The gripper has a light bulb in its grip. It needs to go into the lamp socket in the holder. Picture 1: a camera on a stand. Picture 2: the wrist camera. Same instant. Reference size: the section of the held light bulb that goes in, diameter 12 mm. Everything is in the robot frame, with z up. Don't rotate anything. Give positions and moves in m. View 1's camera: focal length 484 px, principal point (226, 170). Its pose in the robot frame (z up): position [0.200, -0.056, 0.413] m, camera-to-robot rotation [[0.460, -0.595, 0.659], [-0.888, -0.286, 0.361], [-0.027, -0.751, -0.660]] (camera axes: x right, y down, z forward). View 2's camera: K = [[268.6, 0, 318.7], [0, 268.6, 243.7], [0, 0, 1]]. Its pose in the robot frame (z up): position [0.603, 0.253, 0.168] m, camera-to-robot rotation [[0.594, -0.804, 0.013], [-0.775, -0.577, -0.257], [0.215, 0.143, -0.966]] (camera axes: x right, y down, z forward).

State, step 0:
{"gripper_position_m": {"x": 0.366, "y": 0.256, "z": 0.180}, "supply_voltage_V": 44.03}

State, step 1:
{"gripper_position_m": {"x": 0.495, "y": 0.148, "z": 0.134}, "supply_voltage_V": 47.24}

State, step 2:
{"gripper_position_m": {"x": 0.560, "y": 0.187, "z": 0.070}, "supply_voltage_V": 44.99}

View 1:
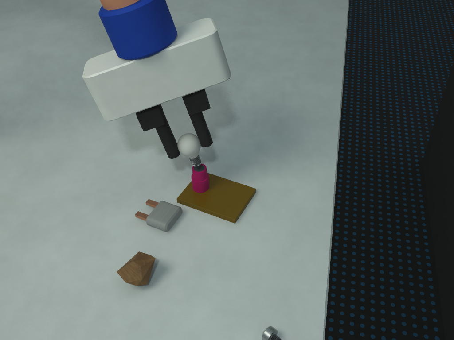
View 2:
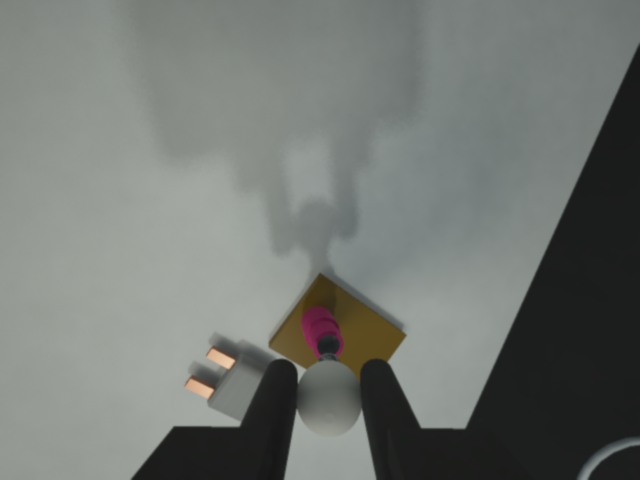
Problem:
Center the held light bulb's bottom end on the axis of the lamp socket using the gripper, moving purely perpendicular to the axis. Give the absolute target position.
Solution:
{"x": 0.565, "y": 0.187, "z": 0.070}

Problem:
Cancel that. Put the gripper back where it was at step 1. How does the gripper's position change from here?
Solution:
{"x": -0.065, "y": -0.039, "z": 0.064}

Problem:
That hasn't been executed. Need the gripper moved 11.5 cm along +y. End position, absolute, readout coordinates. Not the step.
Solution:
{"x": 0.560, "y": 0.302, "z": 0.070}
